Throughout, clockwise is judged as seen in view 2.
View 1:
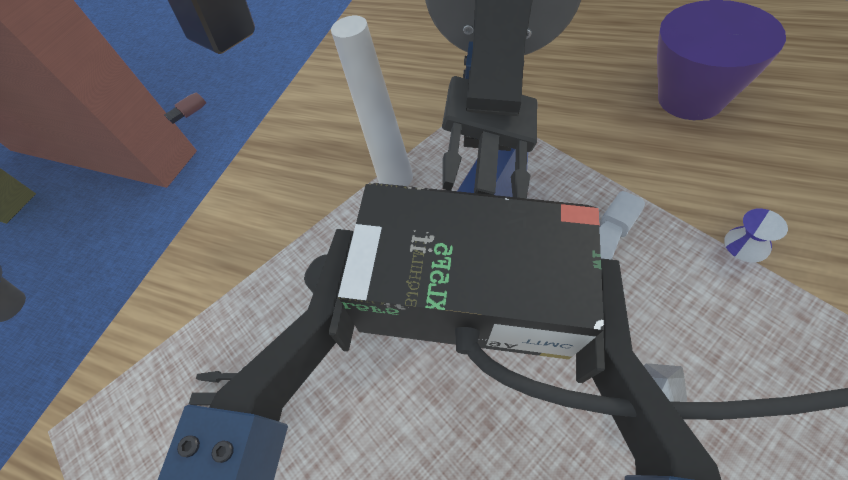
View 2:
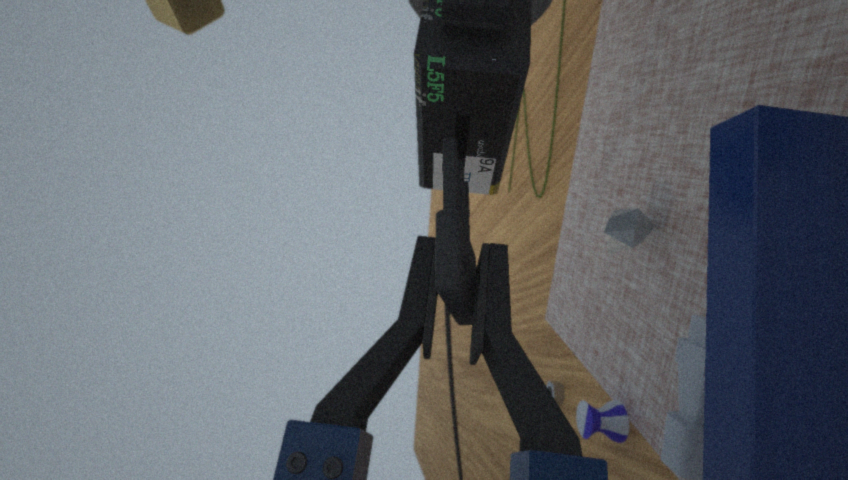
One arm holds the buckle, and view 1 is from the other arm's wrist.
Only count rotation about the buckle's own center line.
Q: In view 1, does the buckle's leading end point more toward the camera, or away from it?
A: toward
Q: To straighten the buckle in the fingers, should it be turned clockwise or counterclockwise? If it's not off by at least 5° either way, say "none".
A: clockwise
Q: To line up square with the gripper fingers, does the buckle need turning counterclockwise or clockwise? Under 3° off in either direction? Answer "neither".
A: clockwise
